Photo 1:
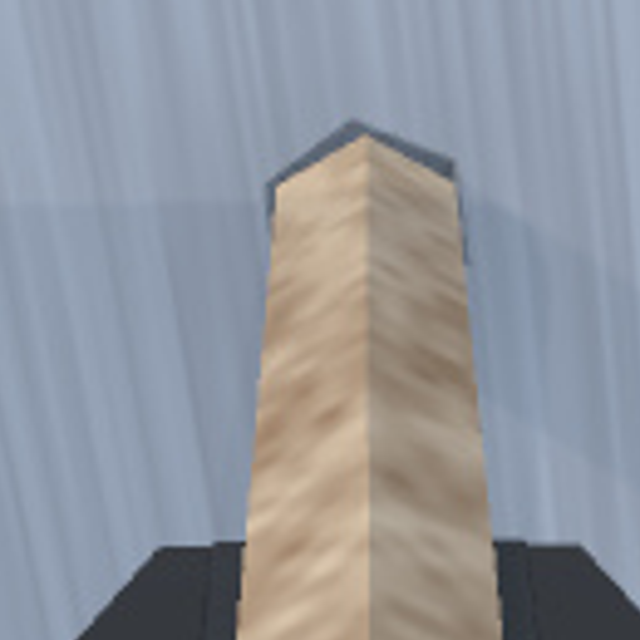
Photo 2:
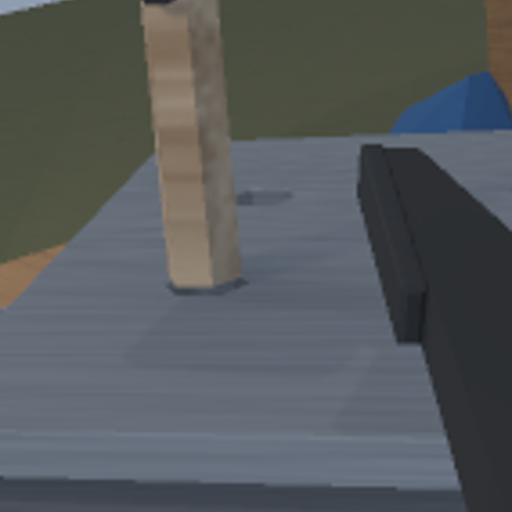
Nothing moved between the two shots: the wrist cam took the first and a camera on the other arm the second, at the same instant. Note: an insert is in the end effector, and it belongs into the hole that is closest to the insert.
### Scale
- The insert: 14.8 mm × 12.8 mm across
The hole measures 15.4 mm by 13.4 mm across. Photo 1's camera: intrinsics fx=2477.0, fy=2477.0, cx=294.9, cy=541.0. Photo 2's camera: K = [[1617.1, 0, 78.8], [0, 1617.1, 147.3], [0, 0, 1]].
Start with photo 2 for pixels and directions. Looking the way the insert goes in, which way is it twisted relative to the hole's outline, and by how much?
Clockwise, 7°
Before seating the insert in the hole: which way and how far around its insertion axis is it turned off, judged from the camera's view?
clockwise 7°
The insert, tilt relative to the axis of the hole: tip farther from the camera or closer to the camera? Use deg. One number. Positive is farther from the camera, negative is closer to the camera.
0
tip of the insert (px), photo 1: (366, 233)
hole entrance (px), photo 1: (366, 226)
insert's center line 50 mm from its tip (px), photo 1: (368, 551)
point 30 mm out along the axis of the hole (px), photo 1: (368, 392)
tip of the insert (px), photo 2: (205, 275)
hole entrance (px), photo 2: (206, 283)
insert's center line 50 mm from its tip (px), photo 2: (180, 14)
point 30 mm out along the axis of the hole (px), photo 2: (191, 130)
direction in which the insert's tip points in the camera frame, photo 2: [0.11, 0.97, 0.23]
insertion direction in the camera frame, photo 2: [0.11, 0.97, 0.23]
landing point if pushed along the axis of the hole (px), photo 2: (206, 283)
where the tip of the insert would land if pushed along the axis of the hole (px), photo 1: (366, 225)
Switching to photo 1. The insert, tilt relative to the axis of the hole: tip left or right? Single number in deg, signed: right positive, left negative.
0
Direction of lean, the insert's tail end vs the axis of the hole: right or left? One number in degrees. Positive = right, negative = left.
0
